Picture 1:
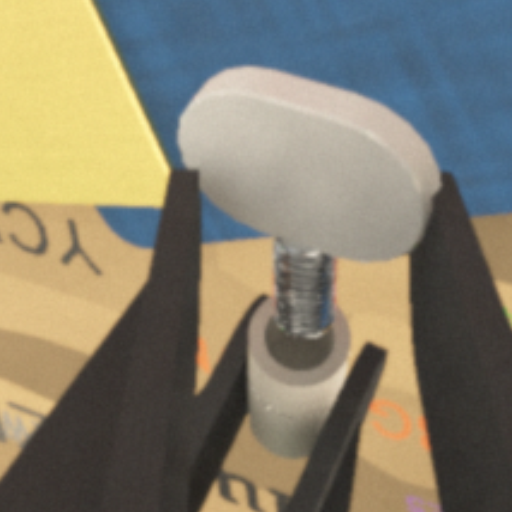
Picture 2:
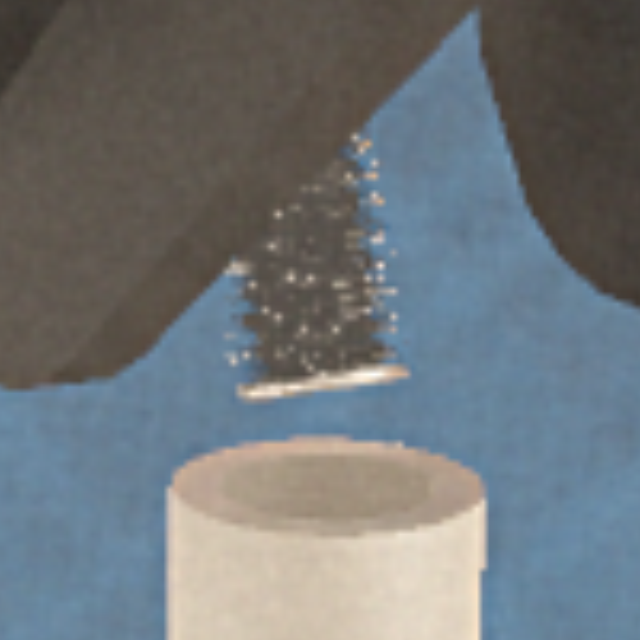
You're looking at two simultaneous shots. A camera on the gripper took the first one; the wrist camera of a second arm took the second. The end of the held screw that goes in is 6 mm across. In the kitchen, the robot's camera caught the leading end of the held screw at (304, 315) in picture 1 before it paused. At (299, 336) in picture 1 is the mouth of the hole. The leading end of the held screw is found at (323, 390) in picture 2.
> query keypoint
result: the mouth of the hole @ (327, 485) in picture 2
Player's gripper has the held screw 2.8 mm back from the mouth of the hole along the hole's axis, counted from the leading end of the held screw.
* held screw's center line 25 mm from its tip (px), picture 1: (305, 117)
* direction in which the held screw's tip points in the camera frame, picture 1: [0.03, 0.80, 0.61]
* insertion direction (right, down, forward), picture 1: [0.01, 0.56, 0.83]
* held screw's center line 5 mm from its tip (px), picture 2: (299, 234)
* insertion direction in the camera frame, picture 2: [0.00, 0.95, 0.30]
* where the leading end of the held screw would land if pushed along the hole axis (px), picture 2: (322, 474)
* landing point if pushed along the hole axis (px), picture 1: (303, 325)

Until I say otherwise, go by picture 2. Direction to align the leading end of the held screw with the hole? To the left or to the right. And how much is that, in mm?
0 mm

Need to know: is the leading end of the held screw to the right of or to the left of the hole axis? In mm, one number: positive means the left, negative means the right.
0

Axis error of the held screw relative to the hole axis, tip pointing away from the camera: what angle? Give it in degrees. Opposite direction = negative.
-16

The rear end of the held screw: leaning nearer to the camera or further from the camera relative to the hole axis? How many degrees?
further, 16 degrees

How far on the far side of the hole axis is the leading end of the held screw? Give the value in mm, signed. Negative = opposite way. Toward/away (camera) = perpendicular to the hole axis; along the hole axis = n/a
1

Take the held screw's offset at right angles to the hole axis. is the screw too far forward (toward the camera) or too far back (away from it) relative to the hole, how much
too far back, 1 mm

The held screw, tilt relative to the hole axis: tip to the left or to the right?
right

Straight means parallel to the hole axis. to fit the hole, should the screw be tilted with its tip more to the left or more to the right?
left

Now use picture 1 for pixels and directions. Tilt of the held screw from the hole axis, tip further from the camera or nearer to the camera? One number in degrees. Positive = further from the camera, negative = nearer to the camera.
-19

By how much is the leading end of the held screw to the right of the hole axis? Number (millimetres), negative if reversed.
0
